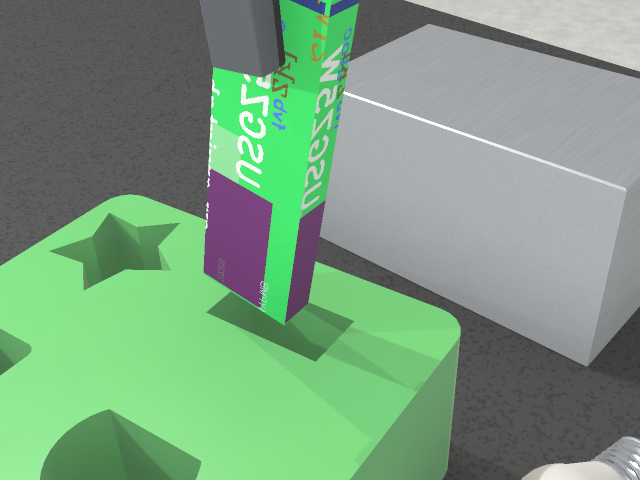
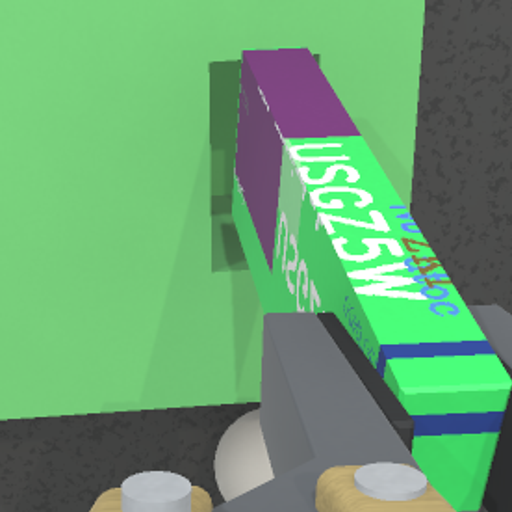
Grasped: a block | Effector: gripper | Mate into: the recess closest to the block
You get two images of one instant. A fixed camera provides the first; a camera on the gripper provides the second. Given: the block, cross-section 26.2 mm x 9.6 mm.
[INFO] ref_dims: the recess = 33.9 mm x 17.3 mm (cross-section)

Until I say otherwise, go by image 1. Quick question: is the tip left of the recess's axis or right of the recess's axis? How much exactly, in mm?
5.6 mm left
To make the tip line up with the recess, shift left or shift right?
Right
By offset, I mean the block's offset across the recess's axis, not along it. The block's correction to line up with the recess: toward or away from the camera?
Toward
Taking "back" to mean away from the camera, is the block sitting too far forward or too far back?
too far back
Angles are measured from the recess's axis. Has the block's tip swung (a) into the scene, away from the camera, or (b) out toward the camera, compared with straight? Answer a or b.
a
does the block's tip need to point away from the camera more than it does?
no
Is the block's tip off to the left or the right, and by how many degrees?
The left, 8°
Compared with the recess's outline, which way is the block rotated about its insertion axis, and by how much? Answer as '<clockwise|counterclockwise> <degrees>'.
clockwise 2
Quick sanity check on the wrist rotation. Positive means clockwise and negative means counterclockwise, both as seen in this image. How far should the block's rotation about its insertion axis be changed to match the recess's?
-2°
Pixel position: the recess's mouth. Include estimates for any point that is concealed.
(279, 316)
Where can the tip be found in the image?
(255, 290)
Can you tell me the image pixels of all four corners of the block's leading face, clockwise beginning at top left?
(203, 274), (228, 256), (307, 306), (284, 326)
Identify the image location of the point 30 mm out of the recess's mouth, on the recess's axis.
(272, 217)
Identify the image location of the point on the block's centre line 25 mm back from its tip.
(263, 213)
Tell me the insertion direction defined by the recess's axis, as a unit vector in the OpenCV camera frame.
[0.03, 0.82, 0.57]
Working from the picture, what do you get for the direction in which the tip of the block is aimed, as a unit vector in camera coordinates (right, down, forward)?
[-0.13, 0.75, 0.64]
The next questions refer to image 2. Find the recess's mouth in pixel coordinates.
(263, 168)
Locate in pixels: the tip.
(267, 133)
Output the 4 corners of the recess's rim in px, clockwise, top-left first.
(209, 62), (320, 53), (313, 265), (211, 272)
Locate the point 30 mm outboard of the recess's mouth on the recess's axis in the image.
(300, 219)
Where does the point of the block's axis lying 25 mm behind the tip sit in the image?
(298, 205)
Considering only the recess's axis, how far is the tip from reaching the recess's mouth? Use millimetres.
6.0 mm
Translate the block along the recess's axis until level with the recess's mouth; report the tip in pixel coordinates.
(260, 125)
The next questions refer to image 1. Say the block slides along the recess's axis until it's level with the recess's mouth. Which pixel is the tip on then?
(256, 308)
